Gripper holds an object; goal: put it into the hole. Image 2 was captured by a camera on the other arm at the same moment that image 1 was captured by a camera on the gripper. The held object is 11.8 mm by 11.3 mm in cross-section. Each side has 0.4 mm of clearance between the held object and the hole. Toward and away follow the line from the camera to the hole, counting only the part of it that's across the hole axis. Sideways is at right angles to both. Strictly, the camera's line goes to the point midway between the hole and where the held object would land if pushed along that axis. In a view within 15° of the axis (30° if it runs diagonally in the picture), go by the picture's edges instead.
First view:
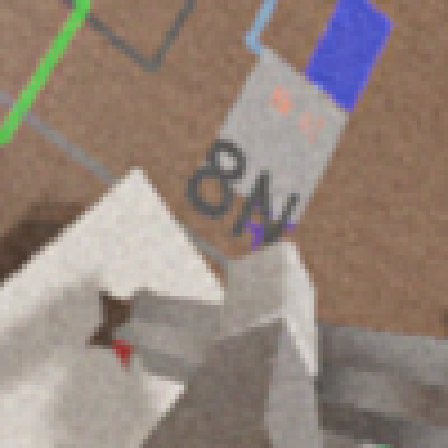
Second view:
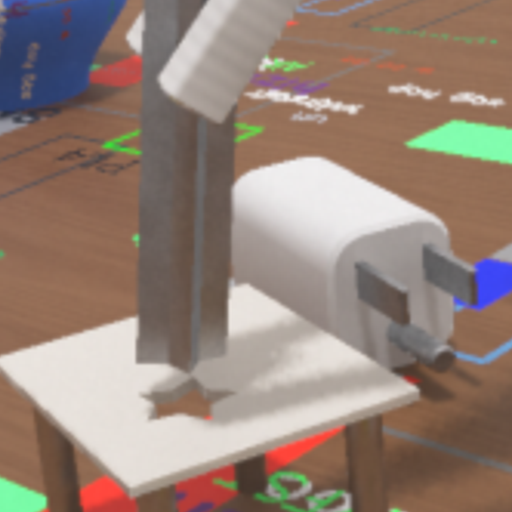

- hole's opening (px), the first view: (126, 325)
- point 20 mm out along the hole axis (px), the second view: (168, 256)

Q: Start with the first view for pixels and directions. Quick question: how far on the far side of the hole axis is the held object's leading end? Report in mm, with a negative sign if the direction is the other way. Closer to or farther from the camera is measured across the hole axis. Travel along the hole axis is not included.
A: 0

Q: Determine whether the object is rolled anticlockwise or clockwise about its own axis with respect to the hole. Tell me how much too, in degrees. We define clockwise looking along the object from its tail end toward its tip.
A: clockwise, 13°
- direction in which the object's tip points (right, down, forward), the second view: [-0.03, 0.93, 0.36]
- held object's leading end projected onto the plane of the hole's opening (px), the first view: (126, 323)

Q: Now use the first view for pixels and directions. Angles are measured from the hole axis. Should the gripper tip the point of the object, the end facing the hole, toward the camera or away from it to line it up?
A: Toward the camera

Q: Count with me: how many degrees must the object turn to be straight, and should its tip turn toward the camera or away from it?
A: 8 degrees, toward the camera.
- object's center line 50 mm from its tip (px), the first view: (355, 377)
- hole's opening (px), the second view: (185, 400)
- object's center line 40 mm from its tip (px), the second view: (186, 51)
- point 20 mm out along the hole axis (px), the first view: (206, 342)
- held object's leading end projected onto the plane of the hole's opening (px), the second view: (183, 401)
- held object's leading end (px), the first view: (152, 328)
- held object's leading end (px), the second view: (177, 353)
